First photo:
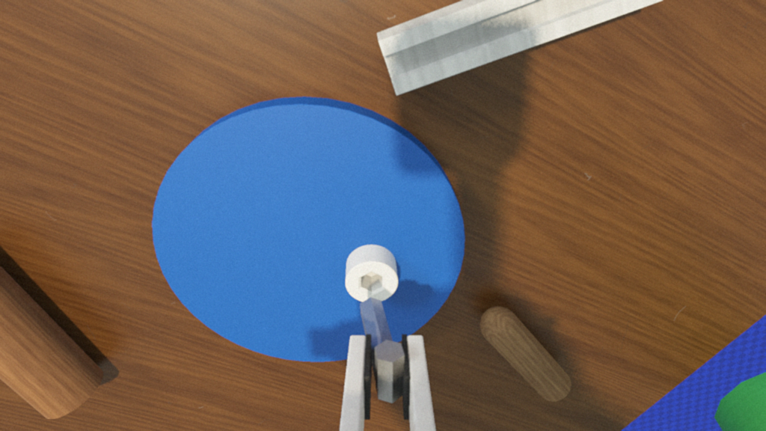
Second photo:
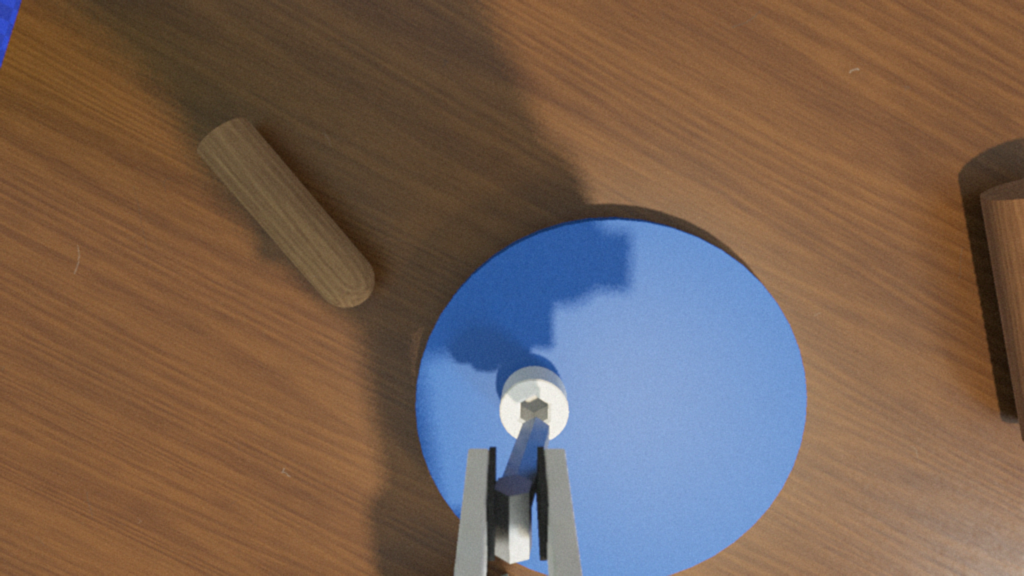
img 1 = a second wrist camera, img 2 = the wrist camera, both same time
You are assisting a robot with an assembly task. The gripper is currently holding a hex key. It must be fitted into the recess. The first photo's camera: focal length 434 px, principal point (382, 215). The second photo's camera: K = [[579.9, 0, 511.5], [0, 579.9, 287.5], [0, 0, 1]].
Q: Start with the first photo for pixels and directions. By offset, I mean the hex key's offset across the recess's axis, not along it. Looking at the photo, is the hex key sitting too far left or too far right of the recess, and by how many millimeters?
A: Too far left, 0.6 mm

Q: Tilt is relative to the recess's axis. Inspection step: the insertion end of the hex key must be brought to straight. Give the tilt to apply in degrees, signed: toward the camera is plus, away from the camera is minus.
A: 2°

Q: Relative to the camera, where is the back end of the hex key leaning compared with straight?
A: Toward the camera

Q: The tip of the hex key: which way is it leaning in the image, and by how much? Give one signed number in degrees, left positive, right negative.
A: 8°
